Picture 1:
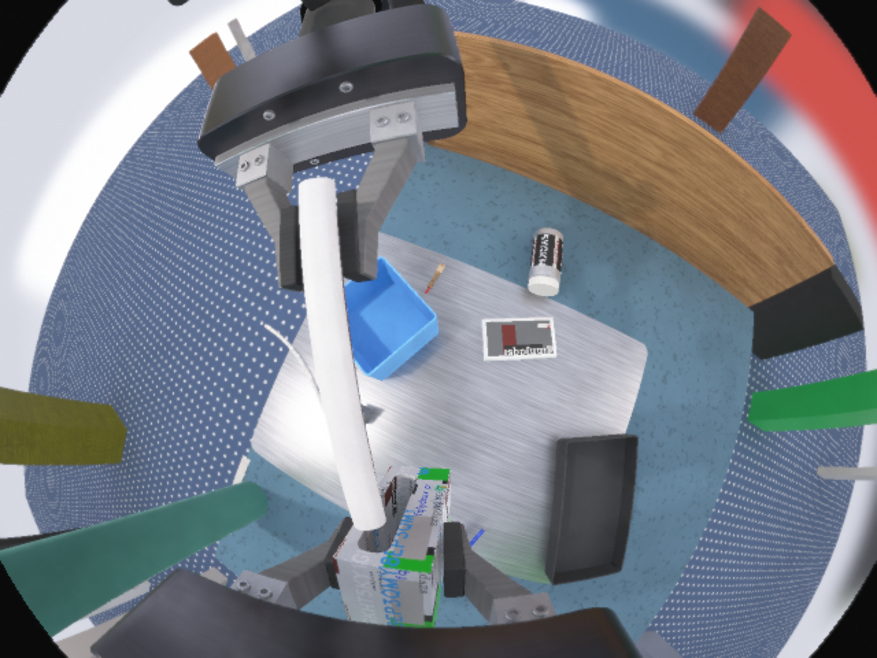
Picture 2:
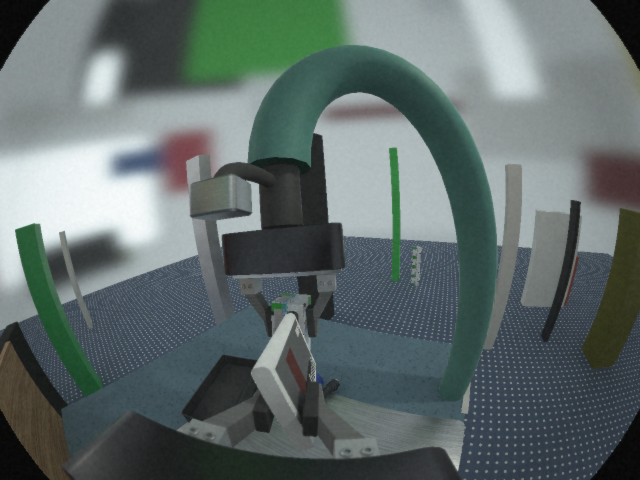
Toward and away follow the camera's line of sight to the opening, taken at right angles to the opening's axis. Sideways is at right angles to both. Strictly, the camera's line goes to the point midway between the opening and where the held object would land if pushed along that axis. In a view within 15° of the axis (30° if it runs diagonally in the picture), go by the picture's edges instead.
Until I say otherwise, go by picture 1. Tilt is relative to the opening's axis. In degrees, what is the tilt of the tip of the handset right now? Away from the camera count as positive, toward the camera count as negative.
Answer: +2°
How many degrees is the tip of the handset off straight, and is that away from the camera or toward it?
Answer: 2°, away from the camera
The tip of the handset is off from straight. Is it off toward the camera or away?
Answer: away
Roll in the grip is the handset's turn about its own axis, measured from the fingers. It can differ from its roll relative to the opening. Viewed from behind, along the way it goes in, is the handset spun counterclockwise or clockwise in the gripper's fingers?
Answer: counterclockwise
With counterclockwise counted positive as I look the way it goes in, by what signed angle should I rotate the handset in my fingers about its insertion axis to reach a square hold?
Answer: -22°
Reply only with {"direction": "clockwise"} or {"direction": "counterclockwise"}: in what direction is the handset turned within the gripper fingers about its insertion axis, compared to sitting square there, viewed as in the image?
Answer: {"direction": "counterclockwise"}
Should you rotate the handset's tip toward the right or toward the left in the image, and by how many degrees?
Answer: Toward the left, 8°
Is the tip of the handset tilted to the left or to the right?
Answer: The tip is tilted to the right.
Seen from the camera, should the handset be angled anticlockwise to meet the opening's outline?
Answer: No
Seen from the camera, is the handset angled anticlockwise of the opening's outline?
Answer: Yes
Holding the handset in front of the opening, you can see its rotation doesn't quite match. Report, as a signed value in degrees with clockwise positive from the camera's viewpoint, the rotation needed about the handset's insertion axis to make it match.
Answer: +22 degrees
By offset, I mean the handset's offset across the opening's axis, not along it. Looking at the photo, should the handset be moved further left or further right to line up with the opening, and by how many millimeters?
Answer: Further right, 11 mm
